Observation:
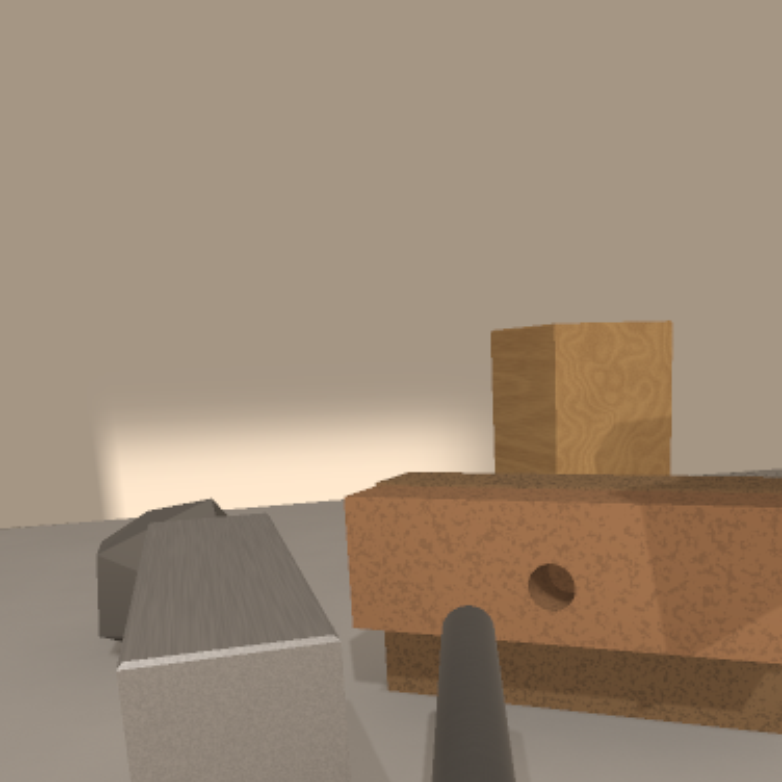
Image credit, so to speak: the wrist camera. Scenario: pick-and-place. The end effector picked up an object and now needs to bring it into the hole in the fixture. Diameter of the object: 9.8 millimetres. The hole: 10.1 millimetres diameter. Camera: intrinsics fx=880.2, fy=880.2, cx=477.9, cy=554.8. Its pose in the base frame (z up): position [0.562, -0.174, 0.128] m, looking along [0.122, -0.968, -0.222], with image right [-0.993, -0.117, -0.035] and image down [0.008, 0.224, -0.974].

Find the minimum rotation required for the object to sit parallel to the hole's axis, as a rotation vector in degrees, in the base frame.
[-1, 0, -22]
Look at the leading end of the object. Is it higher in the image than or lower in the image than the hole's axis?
lower
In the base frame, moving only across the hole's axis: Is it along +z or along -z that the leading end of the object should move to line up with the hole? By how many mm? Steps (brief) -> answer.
Move right ≈ 9.2 mm, along [-0.97, 0.24, -0.04]
Move down in the image ≈ -3.0 mm, along [0.04, -0.01, -1.00]
z: 9.2 × -0.04 + -3.0 × -1.0 = 2.6 mm
Answer: +z, 2.6 mm
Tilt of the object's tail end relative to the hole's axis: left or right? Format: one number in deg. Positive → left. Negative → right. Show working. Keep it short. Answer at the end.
Tip at (468, 631)
50 mm back along its center line: (472, 742)
If it were straight, that would be at (333, 743)
The difference has a component of 129.5 px right
At about 7.01 px/mm, that's 129.5 / 7.01 = 18.5 mm
Its tail end leans asin(18.5 / 50) = 22° that way, so its tip points left
Answer: -22
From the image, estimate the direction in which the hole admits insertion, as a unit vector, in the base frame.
[-0.24, -0.97, 0.00]
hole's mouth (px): (551, 587)
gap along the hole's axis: 23.6 mm
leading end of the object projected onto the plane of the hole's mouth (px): (508, 597)
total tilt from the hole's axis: 22°
